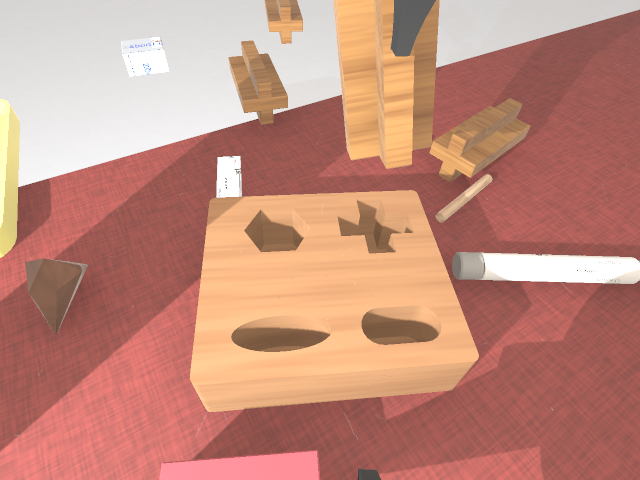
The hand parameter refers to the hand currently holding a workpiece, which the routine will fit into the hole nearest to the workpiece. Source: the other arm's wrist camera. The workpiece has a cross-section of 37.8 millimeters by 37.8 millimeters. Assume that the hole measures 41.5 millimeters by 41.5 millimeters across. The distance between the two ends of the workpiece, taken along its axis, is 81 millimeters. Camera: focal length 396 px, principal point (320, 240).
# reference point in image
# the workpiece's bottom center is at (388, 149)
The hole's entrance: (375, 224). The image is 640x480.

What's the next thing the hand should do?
Tilt the workpiece's upper end 12 degrees right and 8 degrees towards the camera, pivoting on its bottom. Shift the workpiece 1.6 mm right and 1.4 mm towards the camera. Then slide it straight in.
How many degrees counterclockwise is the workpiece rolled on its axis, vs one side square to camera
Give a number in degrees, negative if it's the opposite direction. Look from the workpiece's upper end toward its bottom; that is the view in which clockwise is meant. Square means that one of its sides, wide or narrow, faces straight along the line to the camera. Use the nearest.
14
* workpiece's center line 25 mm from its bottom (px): (387, 96)
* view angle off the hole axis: 44 degrees
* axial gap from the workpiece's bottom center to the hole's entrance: 50.5 mm
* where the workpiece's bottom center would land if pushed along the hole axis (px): (372, 222)
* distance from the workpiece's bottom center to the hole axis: 2.1 mm
